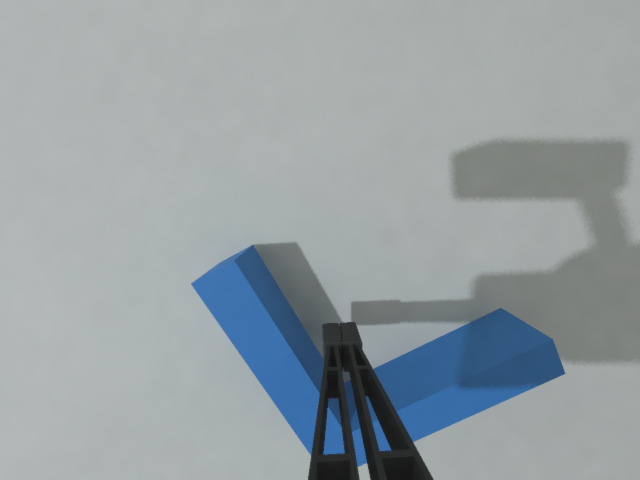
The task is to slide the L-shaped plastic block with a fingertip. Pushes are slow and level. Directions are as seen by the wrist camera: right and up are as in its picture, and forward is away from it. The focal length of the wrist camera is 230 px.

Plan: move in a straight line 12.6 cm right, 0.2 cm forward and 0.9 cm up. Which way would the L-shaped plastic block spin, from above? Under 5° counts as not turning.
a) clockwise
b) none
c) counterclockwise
b

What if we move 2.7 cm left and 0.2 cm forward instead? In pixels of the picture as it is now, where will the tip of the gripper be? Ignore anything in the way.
[286, 334]
